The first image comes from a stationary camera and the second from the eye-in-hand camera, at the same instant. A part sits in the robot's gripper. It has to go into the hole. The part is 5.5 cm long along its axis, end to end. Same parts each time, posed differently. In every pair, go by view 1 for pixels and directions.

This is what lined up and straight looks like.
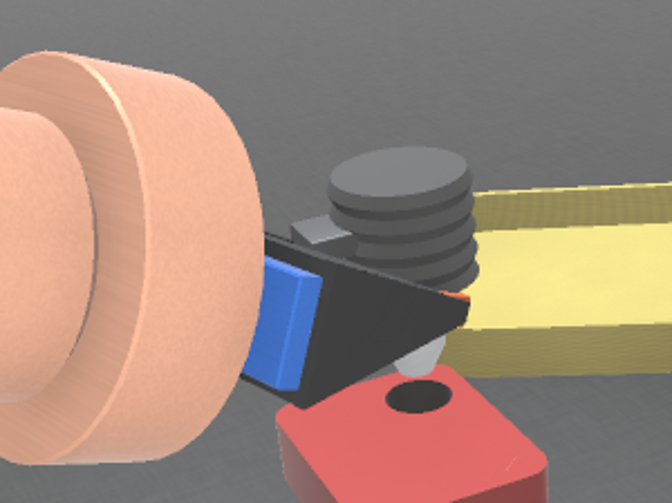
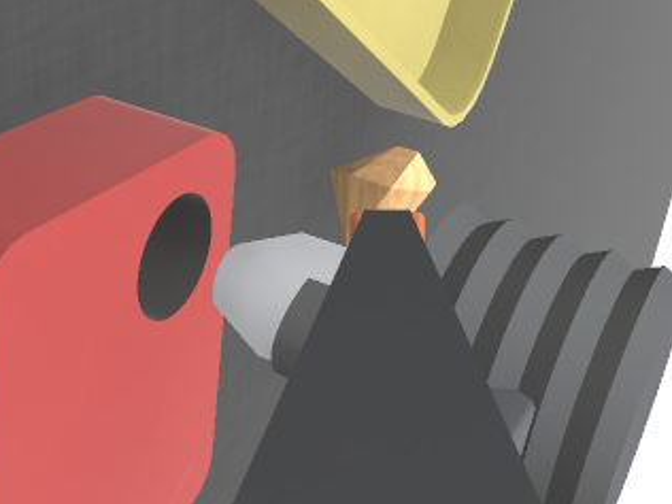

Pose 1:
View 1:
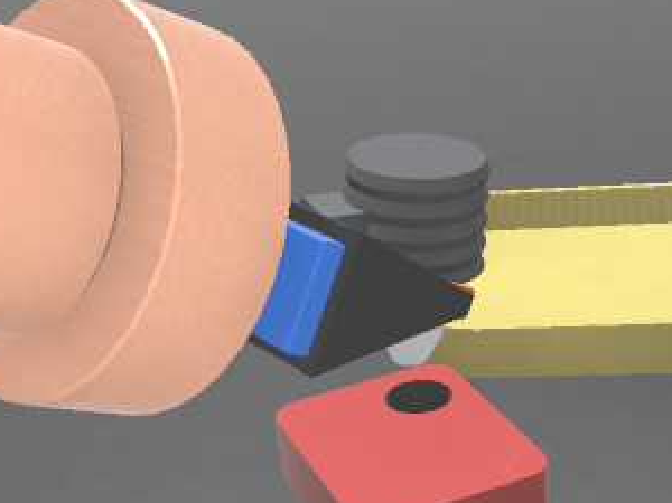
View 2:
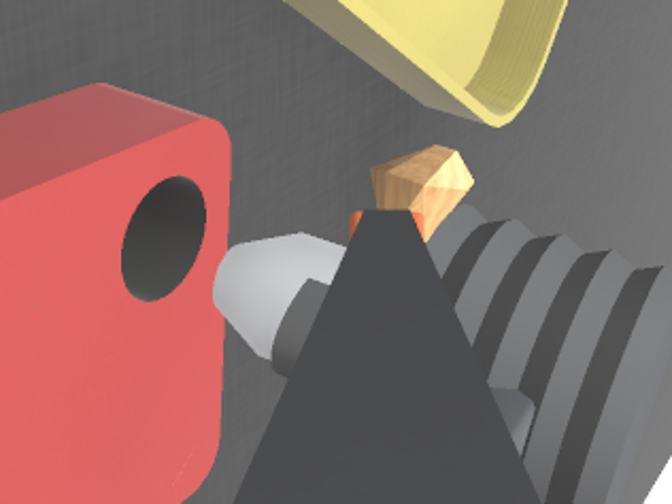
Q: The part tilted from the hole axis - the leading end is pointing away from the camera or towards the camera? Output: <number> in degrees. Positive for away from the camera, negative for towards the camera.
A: -1

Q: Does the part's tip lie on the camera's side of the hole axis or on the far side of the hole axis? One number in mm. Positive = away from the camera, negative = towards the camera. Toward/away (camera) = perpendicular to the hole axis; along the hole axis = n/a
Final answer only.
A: -1.2

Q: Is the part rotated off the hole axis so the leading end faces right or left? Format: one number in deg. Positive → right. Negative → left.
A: -7

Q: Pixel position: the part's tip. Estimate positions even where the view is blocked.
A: [409, 358]

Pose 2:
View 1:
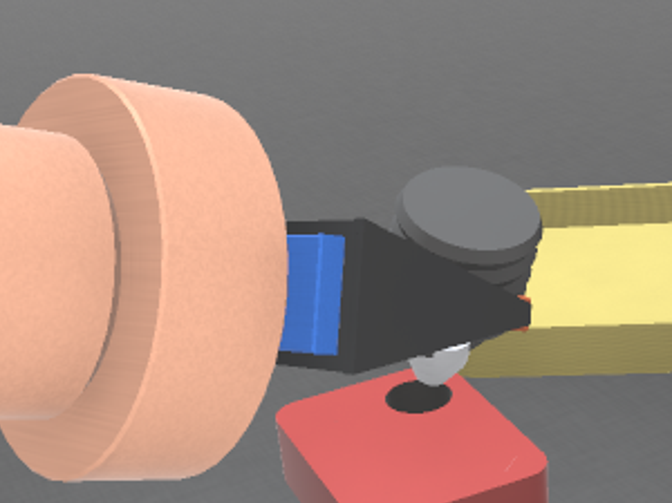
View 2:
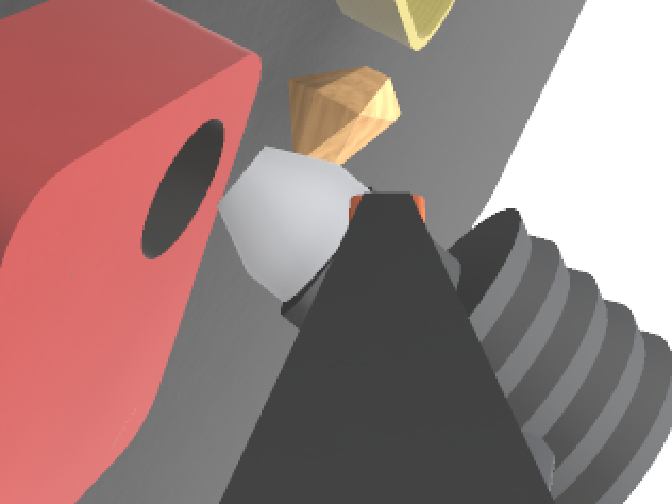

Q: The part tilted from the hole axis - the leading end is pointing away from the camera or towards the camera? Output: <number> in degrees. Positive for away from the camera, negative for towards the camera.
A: 15

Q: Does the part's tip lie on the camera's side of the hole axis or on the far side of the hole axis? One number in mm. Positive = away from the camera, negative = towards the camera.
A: 4.0

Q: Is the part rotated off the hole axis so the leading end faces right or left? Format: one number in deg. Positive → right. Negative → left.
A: -13

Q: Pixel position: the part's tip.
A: [431, 373]

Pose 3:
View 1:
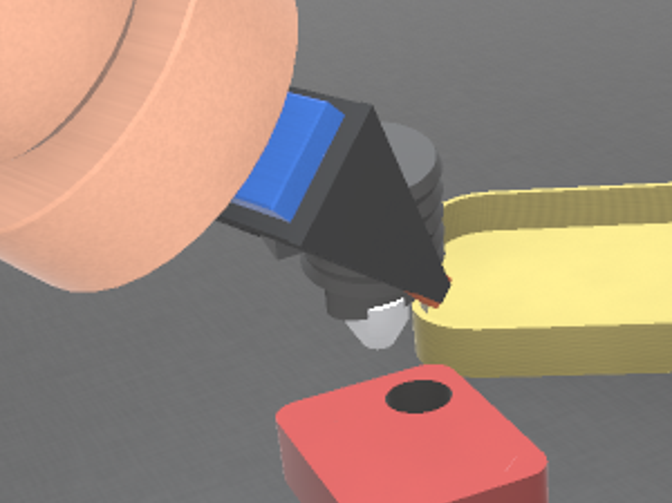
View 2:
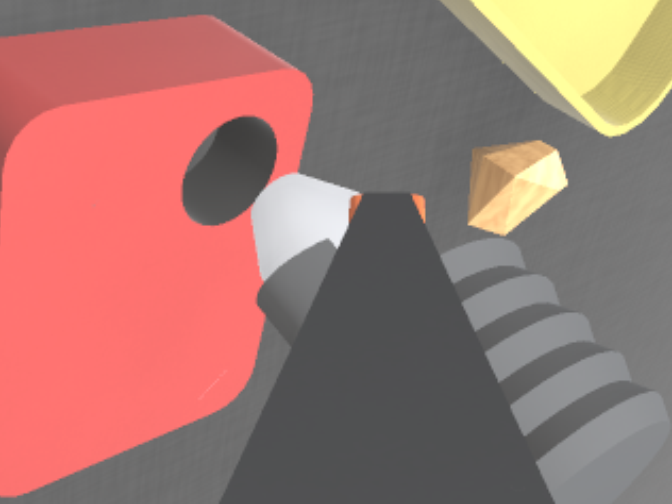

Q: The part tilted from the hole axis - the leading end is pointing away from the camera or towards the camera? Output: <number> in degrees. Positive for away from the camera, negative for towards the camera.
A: 12

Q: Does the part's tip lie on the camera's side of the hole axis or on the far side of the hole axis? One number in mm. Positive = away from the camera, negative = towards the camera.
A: 3.2

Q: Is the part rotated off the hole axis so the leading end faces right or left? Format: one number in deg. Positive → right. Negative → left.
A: -2

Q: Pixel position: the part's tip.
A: [378, 338]

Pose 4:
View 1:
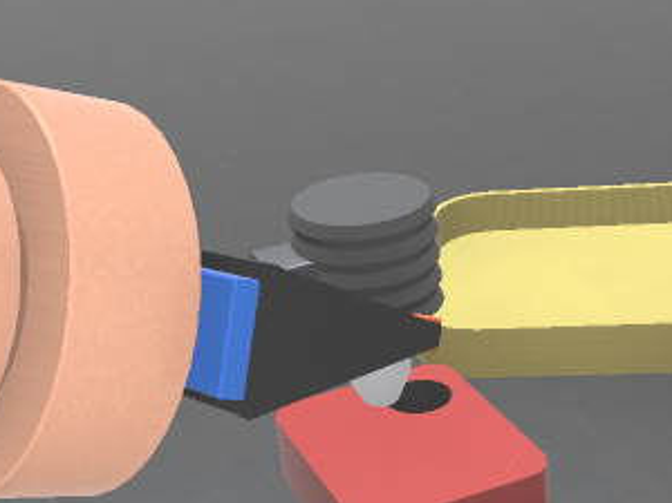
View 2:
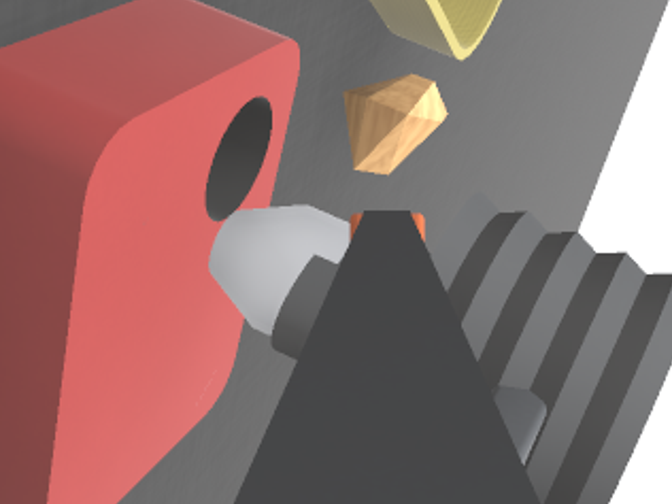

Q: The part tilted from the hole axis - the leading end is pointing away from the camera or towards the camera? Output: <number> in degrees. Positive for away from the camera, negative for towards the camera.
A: 0

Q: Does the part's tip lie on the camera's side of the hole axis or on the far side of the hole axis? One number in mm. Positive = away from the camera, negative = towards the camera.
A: -9.1

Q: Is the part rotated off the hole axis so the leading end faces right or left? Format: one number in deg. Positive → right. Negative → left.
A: 0

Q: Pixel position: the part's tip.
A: [381, 398]
